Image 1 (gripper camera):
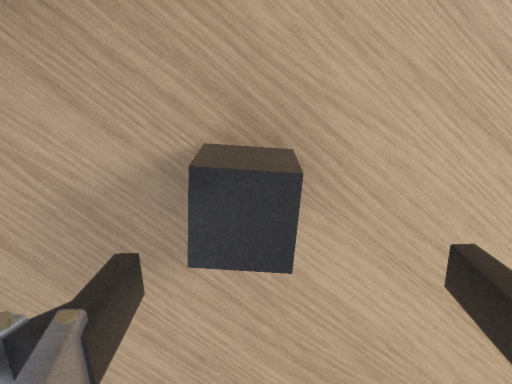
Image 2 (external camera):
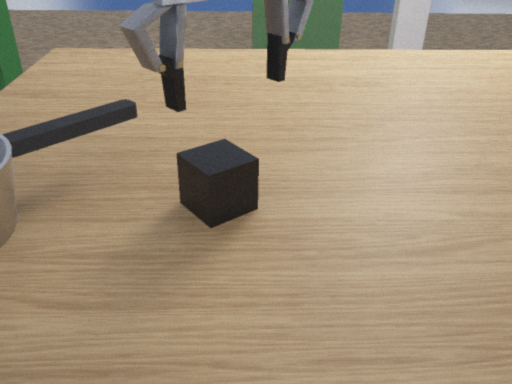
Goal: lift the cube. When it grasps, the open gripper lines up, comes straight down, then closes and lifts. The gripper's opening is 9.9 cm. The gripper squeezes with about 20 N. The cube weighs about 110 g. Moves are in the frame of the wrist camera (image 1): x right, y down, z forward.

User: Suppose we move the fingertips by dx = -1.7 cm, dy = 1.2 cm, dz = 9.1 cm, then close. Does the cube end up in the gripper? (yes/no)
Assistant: no
